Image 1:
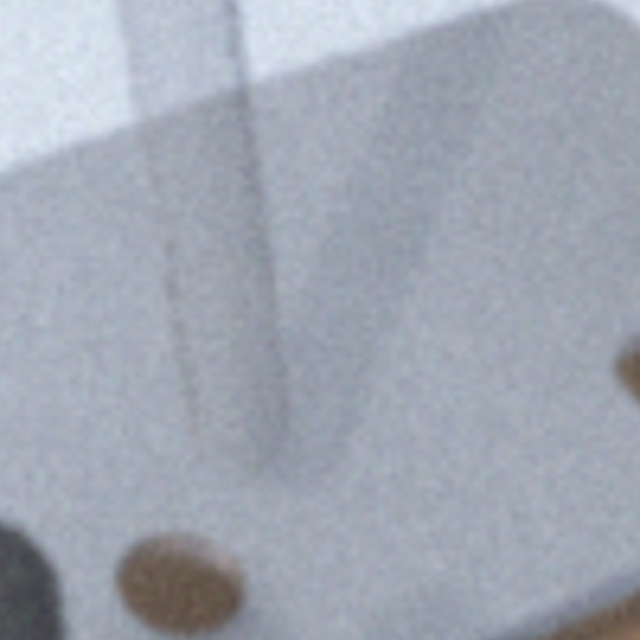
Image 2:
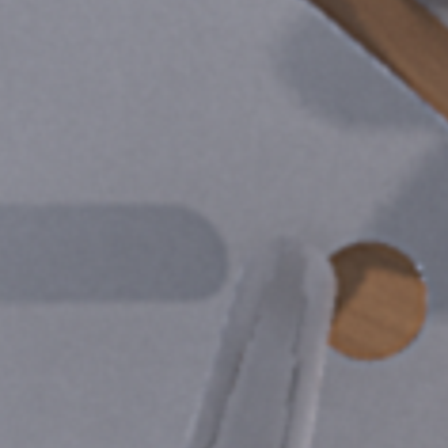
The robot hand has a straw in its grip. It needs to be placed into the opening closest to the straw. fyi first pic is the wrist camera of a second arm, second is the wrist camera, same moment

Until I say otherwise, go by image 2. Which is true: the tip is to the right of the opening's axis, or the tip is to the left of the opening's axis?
Left

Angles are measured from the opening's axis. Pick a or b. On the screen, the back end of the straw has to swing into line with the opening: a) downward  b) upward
b

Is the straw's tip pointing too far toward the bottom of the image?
No

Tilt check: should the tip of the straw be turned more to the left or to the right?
left

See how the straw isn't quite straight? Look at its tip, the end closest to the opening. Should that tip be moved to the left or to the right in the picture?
Left

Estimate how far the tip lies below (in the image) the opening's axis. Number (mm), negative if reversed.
-1.8

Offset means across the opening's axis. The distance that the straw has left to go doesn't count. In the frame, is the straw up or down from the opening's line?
It's up from the line in the frame.
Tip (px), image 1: (242, 440)
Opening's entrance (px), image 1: (181, 583)
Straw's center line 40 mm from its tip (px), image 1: (186, 66)
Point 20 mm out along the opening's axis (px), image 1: (206, 436)
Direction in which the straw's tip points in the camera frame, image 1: [0.18, 0.70, 0.70]
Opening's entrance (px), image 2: (368, 301)
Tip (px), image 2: (286, 285)
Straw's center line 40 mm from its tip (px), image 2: (254, 419)
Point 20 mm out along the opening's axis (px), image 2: (369, 306)
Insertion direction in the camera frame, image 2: [0.01, -0.17, 0.98]
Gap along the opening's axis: 12.1 mm
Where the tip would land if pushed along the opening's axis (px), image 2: (290, 283)
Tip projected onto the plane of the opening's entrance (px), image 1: (226, 527)

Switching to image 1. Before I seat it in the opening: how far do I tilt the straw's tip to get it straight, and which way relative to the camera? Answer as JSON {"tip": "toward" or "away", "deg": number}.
{"tip": "away", "deg": 4.4}

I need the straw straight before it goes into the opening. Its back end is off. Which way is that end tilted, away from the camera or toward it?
Away from the camera.
